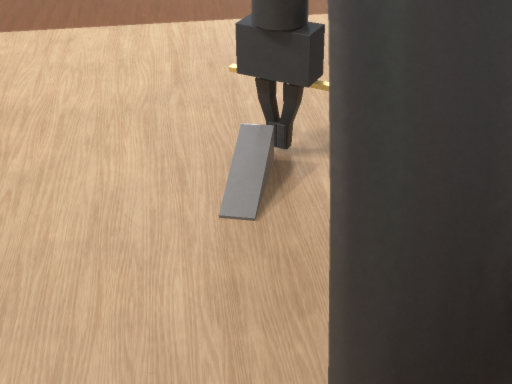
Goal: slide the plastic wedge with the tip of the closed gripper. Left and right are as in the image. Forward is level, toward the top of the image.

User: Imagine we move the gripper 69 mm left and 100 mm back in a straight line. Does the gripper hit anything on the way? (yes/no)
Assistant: yes
